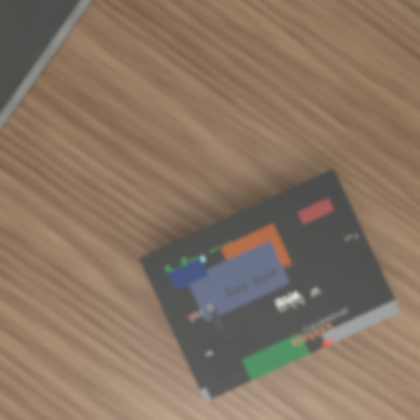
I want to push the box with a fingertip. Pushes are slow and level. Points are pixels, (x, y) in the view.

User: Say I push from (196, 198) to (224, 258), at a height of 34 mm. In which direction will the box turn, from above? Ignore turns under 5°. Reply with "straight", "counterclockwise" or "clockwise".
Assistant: counterclockwise
